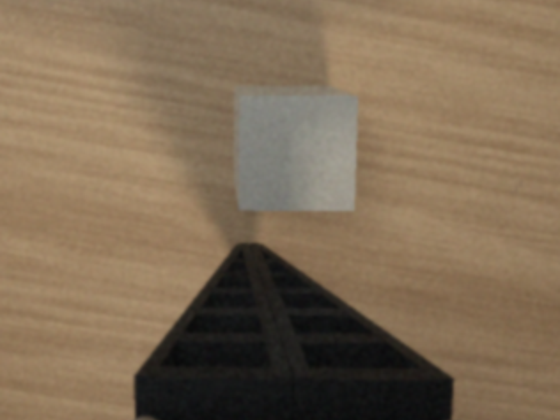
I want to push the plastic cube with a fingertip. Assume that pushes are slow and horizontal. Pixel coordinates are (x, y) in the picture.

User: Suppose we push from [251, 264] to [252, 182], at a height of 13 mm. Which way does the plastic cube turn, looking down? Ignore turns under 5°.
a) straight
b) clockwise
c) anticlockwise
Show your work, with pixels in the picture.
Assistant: In the picture, it goes mostly up.
The center of mass is at [288, 142].
The push's line passes left of the center of mass.
Pushing up, left of the center of mass, turns it clockwise.
Answer: b
